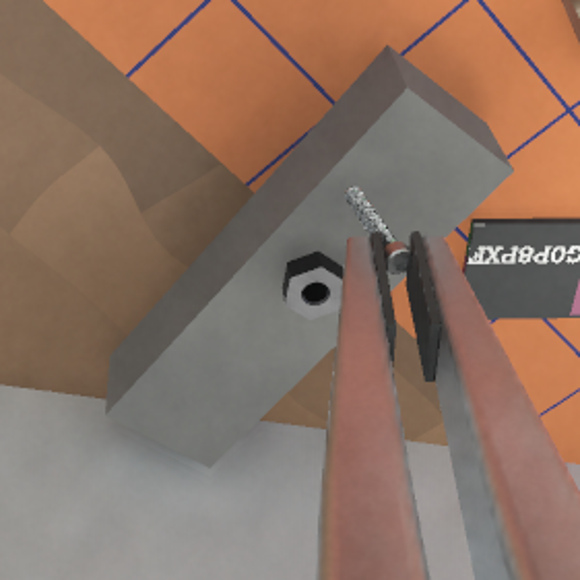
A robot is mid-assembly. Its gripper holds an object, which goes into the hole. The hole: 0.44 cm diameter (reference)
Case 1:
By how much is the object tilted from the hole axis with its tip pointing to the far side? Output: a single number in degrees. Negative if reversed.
-4

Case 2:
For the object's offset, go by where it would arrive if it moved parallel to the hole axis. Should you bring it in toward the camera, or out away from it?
Out away from it

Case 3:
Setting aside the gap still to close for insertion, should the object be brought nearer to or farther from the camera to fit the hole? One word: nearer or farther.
farther

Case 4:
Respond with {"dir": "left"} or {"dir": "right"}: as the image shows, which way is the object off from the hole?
{"dir": "right"}

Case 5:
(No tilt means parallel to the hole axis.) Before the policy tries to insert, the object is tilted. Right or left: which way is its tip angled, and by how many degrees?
Left, 11 degrees

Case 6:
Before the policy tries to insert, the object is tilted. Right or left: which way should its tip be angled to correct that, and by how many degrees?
Right, 11 degrees
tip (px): x=352, y=193
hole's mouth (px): x=315, y=294
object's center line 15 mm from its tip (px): x=386, y=242
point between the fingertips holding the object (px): x=393, y=258
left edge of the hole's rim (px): x=303, y=296
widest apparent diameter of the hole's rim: 24 px
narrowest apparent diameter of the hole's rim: 19 px
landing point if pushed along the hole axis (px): x=350, y=186
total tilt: 12°
